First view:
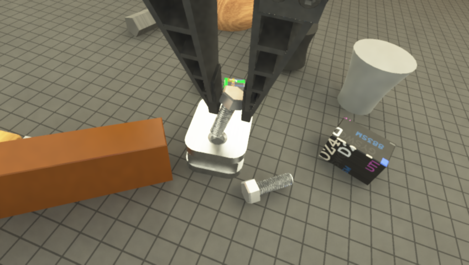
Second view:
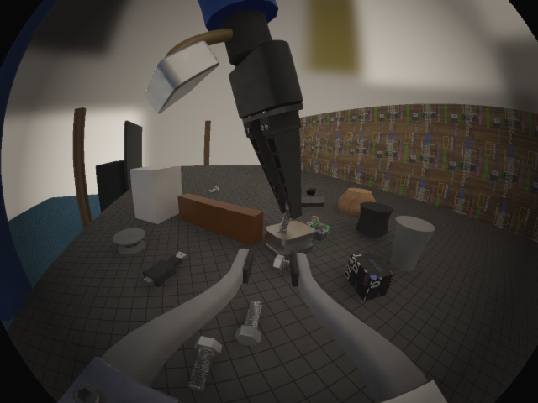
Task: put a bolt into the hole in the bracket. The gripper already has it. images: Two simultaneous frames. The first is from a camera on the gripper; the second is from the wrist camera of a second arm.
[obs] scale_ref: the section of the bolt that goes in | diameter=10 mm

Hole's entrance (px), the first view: (217, 137)
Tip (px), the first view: (215, 132)
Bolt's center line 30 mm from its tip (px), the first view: (231, 101)
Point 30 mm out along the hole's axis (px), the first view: (220, 107)
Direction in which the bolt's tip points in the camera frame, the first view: [-0.38, 0.67, 0.63]
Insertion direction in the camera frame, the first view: [-0.10, 0.65, 0.76]
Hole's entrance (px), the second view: (282, 231)
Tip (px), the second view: (282, 228)
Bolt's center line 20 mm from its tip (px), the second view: (288, 215)
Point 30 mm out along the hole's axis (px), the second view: (284, 208)
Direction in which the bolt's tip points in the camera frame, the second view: [-0.33, 0.88, 0.34]
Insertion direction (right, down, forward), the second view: [-0.05, 0.97, 0.23]
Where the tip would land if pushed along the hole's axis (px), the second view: (282, 230)
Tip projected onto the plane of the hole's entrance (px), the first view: (215, 135)
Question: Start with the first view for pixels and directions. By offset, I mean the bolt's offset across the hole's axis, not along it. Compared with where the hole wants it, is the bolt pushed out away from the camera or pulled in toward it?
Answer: Pushed out
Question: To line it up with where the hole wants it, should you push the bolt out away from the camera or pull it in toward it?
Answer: Pull in
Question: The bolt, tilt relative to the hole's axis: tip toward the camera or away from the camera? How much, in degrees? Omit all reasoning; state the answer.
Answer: Toward, 6°
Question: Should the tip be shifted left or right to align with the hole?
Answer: Right
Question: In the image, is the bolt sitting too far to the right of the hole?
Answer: No
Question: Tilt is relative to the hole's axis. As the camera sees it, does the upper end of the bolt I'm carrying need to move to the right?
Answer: No
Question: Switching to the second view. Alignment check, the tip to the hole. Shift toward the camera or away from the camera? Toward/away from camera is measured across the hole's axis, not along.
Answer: Toward
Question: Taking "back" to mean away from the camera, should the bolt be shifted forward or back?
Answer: forward
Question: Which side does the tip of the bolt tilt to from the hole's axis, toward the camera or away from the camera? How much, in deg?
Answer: Away, 7°
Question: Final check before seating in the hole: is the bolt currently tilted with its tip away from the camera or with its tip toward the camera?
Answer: It is tilted with its tip 7° away from the camera.
